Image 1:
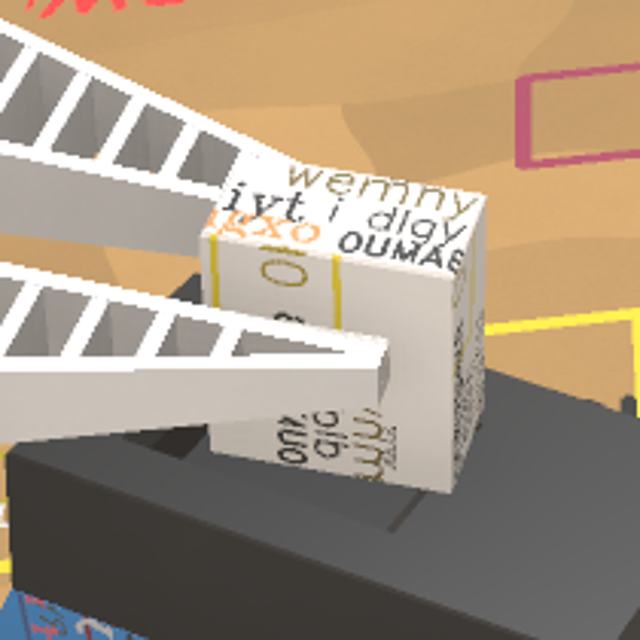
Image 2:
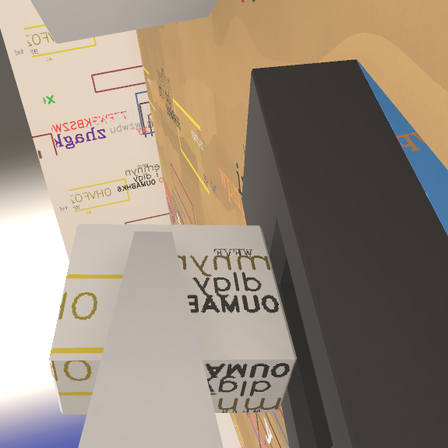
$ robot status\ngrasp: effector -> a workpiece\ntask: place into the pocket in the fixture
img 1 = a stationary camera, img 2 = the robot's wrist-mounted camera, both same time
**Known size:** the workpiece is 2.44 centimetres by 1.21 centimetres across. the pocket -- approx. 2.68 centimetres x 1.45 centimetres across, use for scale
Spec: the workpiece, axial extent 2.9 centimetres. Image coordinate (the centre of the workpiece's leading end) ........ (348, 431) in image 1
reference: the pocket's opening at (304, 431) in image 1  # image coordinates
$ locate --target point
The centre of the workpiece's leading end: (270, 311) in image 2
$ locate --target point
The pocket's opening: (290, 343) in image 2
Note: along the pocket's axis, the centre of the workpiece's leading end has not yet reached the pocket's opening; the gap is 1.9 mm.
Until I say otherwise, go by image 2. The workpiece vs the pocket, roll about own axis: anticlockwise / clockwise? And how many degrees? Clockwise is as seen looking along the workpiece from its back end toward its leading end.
Anticlockwise, 13°

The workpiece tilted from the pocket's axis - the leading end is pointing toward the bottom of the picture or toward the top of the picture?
Down

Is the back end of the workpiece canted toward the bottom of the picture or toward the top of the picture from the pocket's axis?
Up

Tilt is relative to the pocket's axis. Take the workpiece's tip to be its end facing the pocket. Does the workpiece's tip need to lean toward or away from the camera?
It needs to lean toward the camera.

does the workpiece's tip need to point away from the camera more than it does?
no

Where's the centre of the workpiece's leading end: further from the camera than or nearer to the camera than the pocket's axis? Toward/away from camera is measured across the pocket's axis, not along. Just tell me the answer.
Further

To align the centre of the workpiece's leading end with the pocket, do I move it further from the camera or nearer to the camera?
Nearer
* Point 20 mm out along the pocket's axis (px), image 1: (304, 269)
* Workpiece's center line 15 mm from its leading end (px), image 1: (346, 321)
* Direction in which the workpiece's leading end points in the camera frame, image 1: [-0.08, 0.83, 0.55]
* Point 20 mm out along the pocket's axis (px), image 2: (148, 355)
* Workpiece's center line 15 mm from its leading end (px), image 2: (167, 311)
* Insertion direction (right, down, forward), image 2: [1.00, -0.09, -0.01]
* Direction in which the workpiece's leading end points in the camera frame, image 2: [1.00, 0.01, 0.05]
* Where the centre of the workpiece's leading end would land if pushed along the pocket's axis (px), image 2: (283, 309)
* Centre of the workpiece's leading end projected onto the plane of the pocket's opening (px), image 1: (348, 446)

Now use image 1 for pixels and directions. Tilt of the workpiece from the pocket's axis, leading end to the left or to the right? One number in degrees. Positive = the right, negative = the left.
1

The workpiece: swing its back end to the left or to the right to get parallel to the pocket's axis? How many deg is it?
Right, 1°
